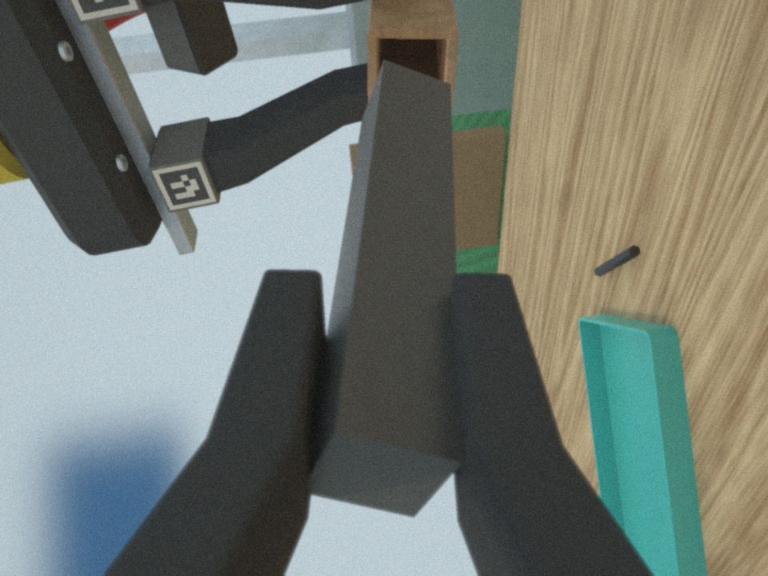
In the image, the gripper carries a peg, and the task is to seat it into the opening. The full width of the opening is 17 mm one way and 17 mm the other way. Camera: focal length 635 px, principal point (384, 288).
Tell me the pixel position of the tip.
(405, 102)
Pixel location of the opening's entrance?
(411, 72)
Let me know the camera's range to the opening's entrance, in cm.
17.2 cm
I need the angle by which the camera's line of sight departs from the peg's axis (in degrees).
28
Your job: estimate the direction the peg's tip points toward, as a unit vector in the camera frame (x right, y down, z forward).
[0.06, -0.70, 0.71]
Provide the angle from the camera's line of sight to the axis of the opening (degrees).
24
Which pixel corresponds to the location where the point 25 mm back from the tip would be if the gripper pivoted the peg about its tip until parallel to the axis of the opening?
(406, 158)
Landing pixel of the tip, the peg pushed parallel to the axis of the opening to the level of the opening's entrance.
(404, 69)
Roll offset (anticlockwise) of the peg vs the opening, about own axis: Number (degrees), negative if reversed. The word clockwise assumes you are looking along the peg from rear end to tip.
-19
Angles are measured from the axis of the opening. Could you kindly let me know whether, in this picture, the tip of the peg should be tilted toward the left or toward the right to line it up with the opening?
The tip should be tilted toward the left.
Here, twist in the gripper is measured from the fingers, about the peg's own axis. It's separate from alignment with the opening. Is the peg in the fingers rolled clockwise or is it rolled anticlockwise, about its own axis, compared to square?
Clockwise
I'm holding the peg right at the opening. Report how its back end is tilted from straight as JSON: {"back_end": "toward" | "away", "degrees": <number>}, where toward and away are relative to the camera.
{"back_end": "away", "degrees": 2}
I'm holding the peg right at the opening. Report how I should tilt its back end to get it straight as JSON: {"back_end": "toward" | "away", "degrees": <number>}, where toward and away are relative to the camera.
{"back_end": "toward", "degrees": 2}
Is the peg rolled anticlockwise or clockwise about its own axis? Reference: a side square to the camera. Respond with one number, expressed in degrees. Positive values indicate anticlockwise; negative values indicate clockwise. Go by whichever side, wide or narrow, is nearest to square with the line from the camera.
-17
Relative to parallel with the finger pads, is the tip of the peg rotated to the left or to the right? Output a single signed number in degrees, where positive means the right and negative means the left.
2
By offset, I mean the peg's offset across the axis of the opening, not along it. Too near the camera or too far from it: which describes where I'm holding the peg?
Too near the camera.
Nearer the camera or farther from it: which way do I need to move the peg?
Farther from it.
